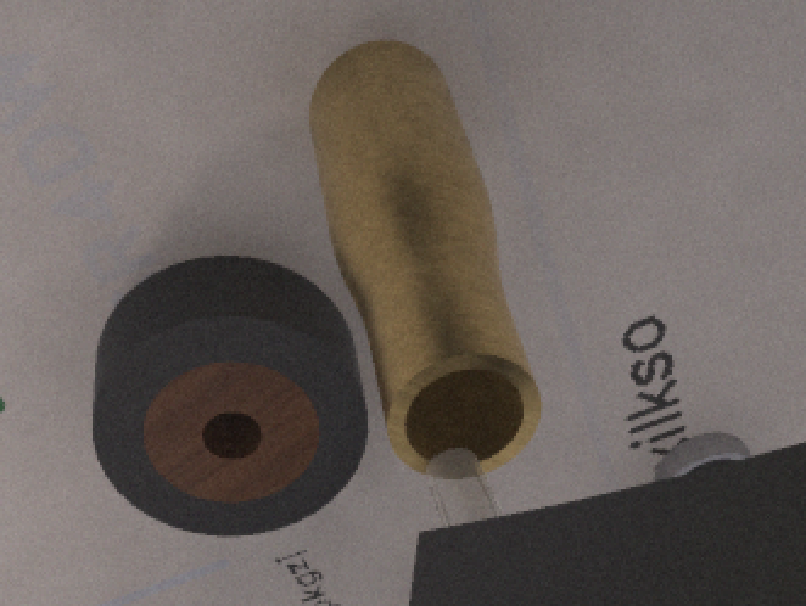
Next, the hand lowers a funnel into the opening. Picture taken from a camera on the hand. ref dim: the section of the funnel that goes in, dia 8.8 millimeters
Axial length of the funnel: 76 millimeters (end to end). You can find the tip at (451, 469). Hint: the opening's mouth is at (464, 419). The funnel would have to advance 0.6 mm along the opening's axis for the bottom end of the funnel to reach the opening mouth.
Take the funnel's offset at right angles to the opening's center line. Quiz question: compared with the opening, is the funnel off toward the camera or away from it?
Away from it
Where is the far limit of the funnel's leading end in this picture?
(456, 487)
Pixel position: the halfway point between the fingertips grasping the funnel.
(479, 592)
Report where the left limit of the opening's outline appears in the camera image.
(406, 436)
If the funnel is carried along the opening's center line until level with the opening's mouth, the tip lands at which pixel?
(451, 466)
